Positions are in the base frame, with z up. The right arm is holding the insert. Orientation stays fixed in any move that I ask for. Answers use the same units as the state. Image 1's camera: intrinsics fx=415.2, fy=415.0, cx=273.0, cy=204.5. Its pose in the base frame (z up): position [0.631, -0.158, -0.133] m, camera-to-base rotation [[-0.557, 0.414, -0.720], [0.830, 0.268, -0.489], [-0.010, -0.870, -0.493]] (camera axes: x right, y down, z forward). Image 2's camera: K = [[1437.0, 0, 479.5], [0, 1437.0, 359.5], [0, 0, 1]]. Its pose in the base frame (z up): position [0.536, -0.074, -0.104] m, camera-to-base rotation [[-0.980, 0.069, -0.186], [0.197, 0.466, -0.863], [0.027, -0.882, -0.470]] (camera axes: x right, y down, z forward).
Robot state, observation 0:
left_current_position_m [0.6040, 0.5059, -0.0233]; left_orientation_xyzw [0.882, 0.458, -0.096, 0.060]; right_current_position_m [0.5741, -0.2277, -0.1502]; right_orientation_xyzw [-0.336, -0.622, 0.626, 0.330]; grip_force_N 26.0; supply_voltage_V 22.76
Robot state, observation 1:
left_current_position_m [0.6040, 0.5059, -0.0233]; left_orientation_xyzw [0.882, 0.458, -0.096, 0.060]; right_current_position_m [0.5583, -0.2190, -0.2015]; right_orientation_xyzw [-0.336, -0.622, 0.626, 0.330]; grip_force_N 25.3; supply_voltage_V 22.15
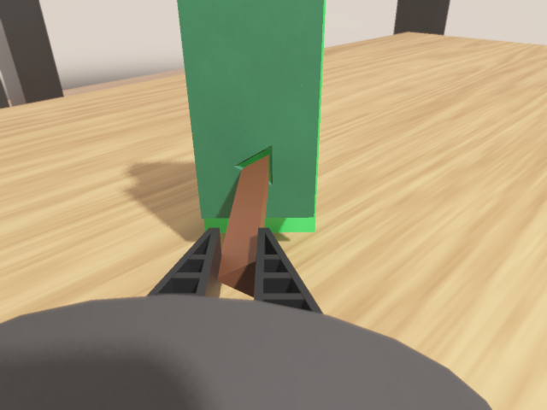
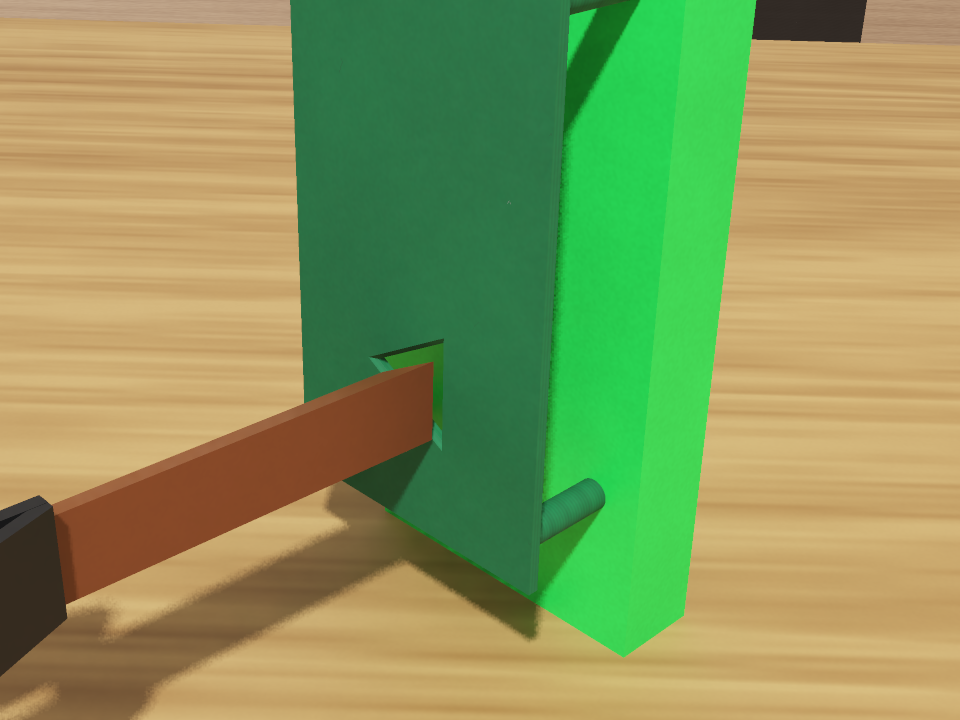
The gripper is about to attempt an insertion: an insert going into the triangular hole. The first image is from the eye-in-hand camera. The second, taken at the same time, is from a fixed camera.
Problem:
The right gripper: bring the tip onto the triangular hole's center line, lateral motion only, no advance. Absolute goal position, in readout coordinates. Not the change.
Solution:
[0.5584, -0.2191, -0.2003]
